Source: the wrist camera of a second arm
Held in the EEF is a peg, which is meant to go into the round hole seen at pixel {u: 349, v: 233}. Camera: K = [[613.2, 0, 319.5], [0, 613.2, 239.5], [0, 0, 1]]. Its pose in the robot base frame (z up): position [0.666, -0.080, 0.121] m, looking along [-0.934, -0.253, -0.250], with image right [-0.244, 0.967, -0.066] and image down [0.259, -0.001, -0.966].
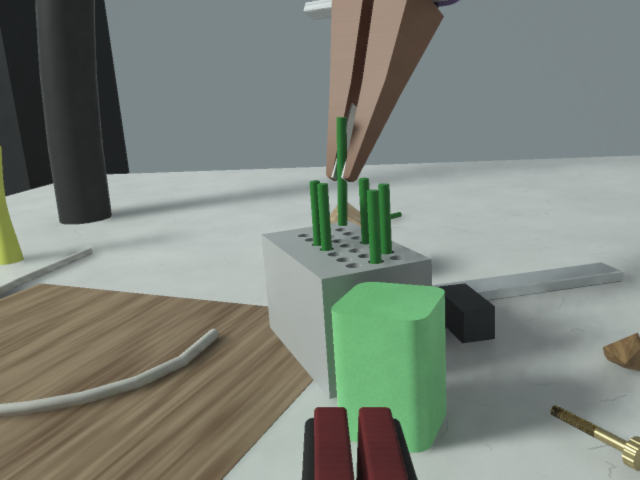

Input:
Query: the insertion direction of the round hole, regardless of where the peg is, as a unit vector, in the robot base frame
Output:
[0.00, 0.00, -1.00]
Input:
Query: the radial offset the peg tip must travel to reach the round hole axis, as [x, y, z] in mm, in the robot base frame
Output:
[1.5, 3.4, 0.0]
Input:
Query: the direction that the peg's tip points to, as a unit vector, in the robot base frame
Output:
[0.00, -0.05, -1.00]
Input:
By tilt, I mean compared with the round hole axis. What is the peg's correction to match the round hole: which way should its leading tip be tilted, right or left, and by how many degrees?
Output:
Right, 3 degrees
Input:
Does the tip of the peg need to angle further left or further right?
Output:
Further right
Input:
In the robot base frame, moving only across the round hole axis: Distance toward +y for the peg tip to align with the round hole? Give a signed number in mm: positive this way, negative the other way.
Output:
3.4
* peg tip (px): (342, 225)
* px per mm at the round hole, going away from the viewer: 0.5
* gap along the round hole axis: 3.8 mm
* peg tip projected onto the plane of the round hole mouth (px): (343, 232)
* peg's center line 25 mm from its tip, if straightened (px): (339, 173)
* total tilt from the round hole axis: 3°
